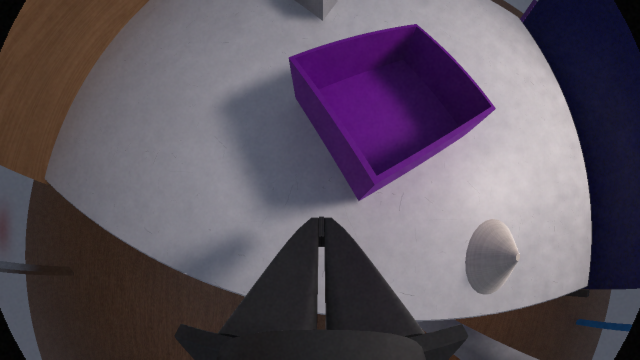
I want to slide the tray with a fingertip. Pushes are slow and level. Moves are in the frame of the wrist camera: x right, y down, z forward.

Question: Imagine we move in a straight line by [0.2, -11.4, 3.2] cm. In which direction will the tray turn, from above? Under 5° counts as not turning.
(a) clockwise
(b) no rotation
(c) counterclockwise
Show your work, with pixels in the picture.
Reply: The push goes from [321, 221] to [323, 73].
In the picture, it goes mostly up.
The center of mass is at [393, 101]. Projected to the push's height, it's at [400, 87].
The push's line passes left of the center of mass.
Pushing up, left of the center of mass, turns it clockwise.
Answer: a

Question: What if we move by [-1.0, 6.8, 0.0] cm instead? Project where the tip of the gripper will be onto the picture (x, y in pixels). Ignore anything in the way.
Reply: [306, 312]

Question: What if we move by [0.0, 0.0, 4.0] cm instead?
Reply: [321, 212]

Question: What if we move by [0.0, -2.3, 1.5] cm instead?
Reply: [321, 183]

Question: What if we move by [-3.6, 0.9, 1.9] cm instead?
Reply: [272, 228]

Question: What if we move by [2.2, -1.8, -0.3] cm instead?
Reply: [357, 193]

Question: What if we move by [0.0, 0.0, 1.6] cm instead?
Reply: [321, 217]
